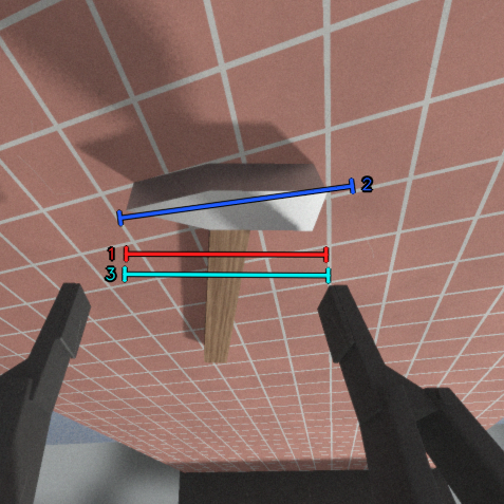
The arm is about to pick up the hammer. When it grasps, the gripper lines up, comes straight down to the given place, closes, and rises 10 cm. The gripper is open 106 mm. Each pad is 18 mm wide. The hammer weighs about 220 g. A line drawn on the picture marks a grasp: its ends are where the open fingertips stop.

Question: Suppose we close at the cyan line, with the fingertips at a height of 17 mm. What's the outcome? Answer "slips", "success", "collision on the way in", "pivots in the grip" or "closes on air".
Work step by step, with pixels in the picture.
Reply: Open fingertips: (124, 274) and (328, 275)
Way in: clear.
Between the pads: nothing. They close 2 mm short of it.
Answer: closes on air
